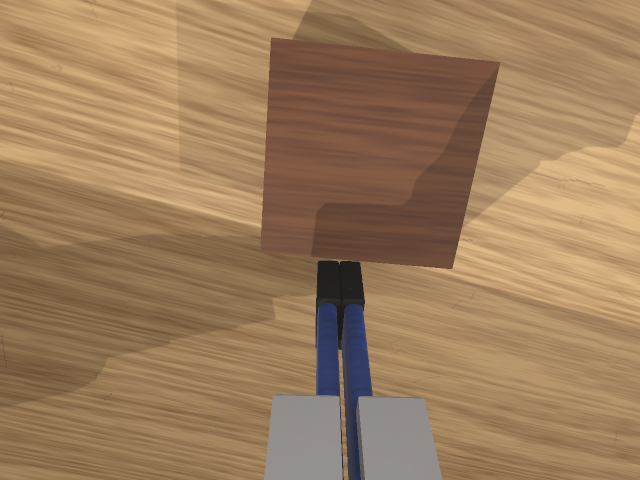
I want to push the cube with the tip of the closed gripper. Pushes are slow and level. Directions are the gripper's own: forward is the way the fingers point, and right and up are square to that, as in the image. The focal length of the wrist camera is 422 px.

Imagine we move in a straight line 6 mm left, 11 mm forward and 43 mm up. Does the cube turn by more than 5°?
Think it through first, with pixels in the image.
The push goes from (337, 285) to (324, 167).
In the image, it goes mostly up.
The center of mass is at (360, 148). Projected to the push's height, it's at (357, 142).
The push's line passes left of the center of mass.
Pushing up, left of the center of mass, turns it clockwise.
Answer: Yes.
